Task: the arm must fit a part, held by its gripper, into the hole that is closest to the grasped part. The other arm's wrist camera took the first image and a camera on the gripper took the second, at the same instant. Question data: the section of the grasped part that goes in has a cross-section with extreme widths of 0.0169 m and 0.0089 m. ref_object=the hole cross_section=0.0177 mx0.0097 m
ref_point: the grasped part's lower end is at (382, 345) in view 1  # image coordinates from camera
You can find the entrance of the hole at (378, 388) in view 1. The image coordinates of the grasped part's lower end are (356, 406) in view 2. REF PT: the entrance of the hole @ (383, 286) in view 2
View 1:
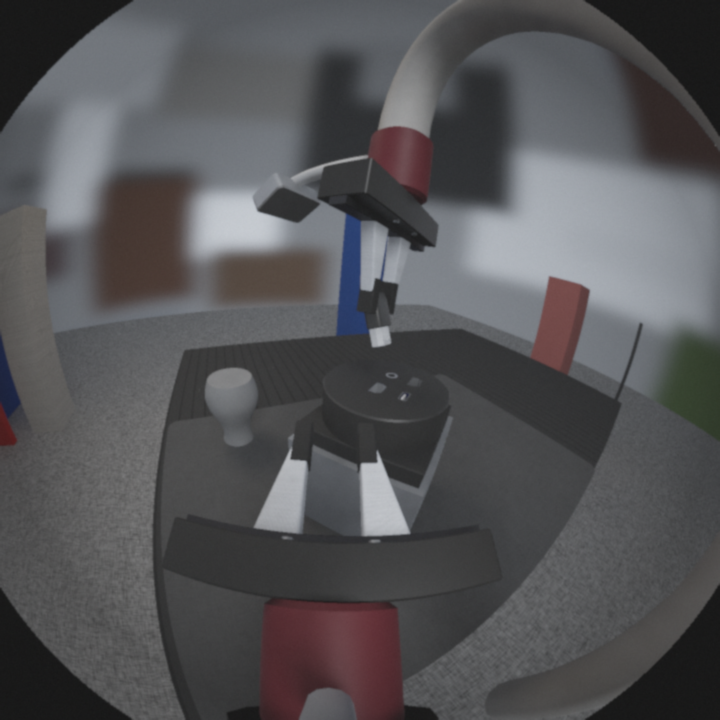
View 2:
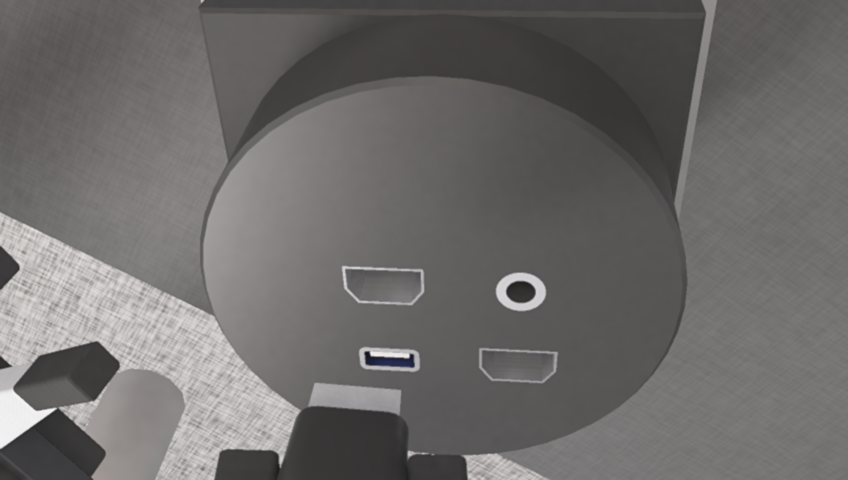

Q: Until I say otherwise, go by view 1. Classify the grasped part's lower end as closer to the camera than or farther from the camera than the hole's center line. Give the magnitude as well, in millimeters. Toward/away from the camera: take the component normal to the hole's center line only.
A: farther, 0.4 mm

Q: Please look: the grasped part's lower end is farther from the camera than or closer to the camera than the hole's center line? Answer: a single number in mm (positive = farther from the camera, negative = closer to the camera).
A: +0.4

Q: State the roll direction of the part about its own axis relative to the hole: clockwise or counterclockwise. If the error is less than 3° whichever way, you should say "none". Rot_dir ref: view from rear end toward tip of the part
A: clockwise

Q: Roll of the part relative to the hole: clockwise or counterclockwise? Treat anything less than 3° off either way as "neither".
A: clockwise

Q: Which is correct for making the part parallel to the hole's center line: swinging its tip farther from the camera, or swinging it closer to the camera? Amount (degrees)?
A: farther, 14°

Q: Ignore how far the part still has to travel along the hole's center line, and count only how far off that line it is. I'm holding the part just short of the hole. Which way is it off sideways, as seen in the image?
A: Left.

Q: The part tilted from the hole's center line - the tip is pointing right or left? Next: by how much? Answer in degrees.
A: right, 17°

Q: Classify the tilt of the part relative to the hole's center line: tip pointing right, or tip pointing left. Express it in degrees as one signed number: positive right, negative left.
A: +17
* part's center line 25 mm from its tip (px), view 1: (377, 314)
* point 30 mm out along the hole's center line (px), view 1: (382, 355)
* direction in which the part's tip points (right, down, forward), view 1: [0.18, 0.98, 0.11]
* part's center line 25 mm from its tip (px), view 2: (345, 473)
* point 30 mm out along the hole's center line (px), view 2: (363, 379)
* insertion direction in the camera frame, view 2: [0.10, -0.60, 0.79]
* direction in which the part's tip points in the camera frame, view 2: [0.00, -0.28, 0.96]
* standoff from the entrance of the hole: 38.5 mm
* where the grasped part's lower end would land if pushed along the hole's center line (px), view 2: (383, 282)
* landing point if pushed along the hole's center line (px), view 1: (377, 387)
